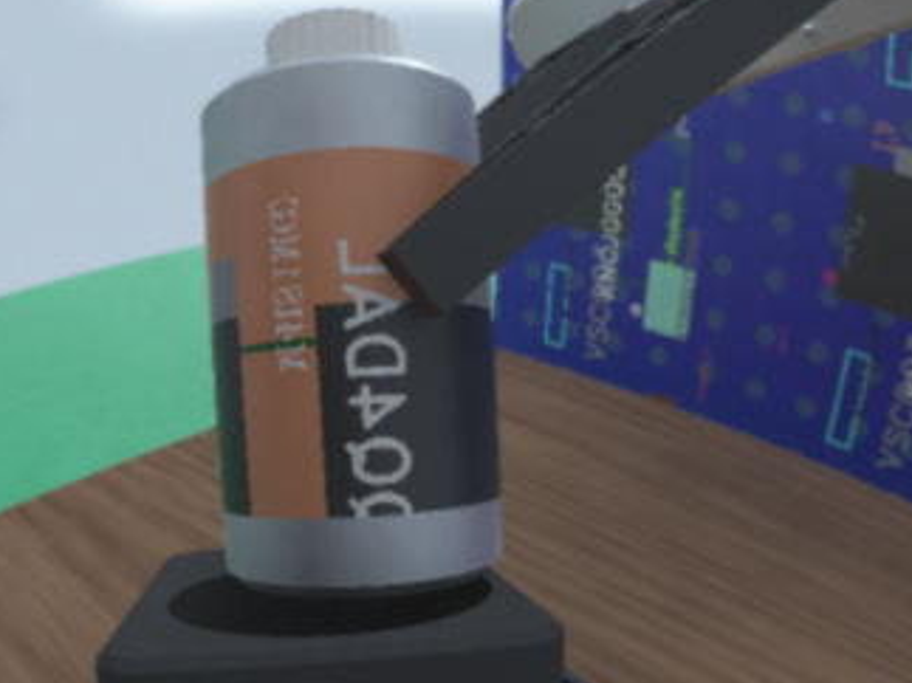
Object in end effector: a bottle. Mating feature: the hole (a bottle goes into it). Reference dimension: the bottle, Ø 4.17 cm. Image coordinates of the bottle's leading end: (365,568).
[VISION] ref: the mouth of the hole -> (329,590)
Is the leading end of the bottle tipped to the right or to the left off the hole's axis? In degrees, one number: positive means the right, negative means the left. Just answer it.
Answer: 0
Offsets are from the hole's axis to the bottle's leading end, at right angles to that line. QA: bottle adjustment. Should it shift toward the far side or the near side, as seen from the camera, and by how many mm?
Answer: Near side, 12.8 mm
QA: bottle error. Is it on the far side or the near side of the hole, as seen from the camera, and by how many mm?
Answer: Far side, 12.8 mm
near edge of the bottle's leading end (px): (369,597)
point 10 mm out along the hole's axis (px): (325,518)
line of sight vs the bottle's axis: 78°
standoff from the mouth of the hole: 0.2 mm
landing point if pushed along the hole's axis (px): (365,569)
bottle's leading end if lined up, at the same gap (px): (329,589)
